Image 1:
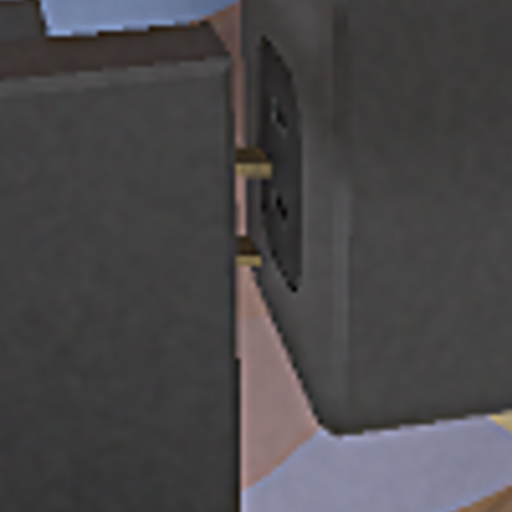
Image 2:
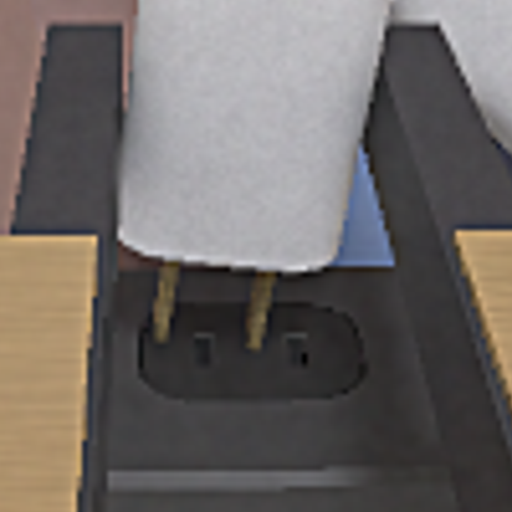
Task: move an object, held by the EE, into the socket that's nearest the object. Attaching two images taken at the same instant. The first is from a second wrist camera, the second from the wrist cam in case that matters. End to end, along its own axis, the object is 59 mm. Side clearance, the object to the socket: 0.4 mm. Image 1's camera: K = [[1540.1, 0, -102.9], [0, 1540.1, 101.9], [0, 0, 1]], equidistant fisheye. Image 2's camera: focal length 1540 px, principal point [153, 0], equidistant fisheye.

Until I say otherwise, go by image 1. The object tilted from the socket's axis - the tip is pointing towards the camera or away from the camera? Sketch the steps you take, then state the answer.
If it were straight, the object would be seen about 79° from end-on
It's seen about 73° from end-on
Its back end leans 79 - 73 = 6° towards the camera, so its tip points away from the camera
Answer: Away
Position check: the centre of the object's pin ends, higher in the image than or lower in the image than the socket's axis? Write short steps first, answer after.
Tip at [262, 206], socket at [279, 164]
Gap along the axis ≈ 2.1 mm
Pushed straight in, it lands at [277, 204]
Its miss has a component of 39.9 px down in the image
Scale that way ≈ 7.8 px/mm
Offset = 39.9 / 7.8 = 5.1 mm
Answer: Lower
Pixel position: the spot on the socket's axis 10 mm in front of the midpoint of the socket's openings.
[202, 172]
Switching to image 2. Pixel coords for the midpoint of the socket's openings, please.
[251, 349]
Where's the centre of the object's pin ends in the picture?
[206, 333]
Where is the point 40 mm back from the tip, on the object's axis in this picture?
[252, 74]
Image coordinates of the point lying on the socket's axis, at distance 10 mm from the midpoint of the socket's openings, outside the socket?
[252, 287]
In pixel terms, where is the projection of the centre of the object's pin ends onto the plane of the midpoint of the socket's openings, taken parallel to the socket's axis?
[206, 345]
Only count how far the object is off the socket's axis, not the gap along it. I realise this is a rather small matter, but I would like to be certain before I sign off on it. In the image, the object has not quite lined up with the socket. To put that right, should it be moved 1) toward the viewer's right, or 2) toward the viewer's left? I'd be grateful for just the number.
1
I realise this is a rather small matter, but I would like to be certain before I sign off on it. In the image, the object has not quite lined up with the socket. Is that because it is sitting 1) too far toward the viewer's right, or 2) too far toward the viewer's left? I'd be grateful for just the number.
2
